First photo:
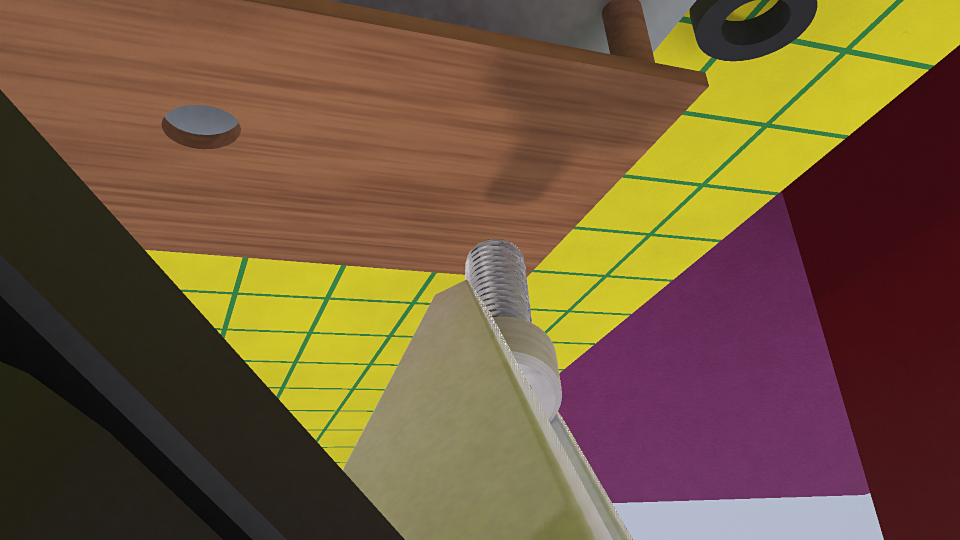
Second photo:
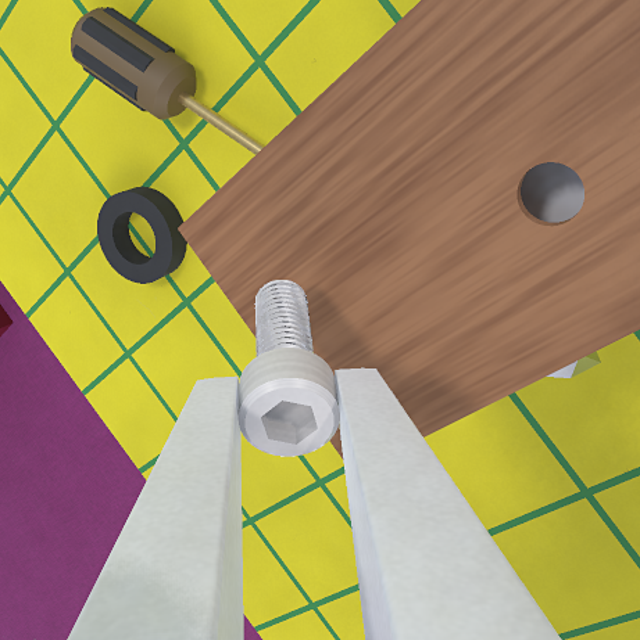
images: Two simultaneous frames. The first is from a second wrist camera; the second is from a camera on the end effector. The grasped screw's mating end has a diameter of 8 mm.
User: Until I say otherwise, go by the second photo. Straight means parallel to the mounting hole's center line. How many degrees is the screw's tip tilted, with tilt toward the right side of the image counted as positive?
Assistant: -30.4°
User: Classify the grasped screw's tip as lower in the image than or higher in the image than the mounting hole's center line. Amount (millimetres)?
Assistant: Lower, 19 mm
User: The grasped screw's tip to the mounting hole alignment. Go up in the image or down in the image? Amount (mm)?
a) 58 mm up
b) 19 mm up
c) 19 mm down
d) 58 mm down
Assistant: b
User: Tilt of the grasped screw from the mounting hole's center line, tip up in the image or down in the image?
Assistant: Up
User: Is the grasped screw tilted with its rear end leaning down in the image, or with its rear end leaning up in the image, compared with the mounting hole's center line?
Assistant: Down
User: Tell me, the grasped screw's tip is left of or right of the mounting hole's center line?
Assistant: Left
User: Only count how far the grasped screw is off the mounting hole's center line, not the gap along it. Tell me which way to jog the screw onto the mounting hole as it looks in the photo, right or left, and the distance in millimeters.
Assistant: Right, 35 millimeters
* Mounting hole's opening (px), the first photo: [201, 127]
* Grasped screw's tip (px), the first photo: [494, 262]
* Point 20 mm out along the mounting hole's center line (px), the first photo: [195, 289]
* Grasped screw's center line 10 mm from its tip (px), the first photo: [497, 305]
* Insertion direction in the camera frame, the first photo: [-0.10, -0.89, 0.43]
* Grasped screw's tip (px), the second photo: [281, 300]
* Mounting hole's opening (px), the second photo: [550, 194]
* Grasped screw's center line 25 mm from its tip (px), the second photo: [288, 406]
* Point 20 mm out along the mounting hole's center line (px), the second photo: [512, 233]
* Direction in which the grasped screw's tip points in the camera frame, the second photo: [-0.02, -0.53, 0.85]
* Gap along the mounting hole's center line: 9 mm
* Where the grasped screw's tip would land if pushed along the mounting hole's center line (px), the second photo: [307, 283]
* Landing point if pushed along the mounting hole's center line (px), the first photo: [487, 205]
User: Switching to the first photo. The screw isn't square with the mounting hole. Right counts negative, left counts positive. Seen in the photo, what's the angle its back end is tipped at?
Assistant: 6.7°
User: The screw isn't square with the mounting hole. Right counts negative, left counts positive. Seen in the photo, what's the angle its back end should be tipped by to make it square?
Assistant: -6.7°
